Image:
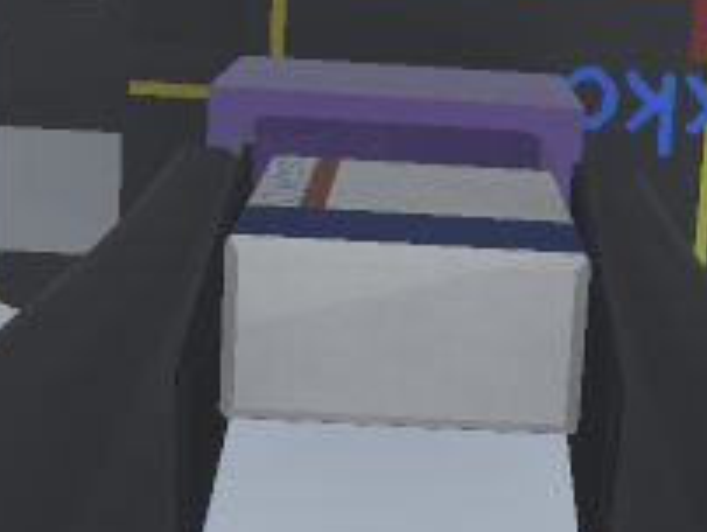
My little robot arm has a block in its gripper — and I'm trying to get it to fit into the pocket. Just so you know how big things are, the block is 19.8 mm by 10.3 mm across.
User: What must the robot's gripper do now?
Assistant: It's lined up and straight, so slide it straight in.
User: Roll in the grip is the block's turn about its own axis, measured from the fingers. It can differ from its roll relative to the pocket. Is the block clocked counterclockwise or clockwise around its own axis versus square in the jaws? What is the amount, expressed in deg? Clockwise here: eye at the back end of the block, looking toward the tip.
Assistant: 0°
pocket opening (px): (391, 220)
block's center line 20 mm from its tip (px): (406, 295)
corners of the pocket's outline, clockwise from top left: (234, 113), (557, 132), (543, 324), (227, 307)
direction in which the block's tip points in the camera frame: [-0.05, -0.21, 0.98]
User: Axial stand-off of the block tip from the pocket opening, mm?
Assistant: Can't tell exactly from nearly end-on: about 2 to 17 mm. A look from the side would help.
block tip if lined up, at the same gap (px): (388, 250)
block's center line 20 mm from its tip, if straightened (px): (406, 295)
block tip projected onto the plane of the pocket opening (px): (411, 205)
